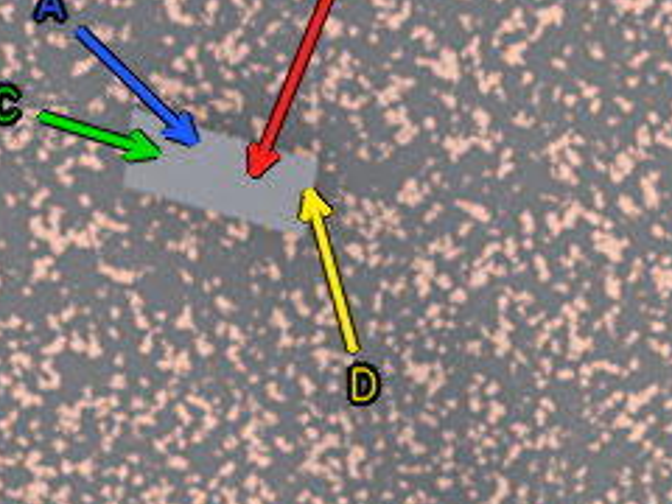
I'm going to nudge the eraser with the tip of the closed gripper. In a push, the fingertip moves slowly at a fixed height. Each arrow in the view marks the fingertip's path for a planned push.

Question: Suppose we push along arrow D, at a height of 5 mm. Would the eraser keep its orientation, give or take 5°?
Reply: No.

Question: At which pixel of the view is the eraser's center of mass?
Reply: (226, 175)

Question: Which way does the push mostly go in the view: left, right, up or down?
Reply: up

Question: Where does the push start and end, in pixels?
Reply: From (352, 348) to (309, 193)
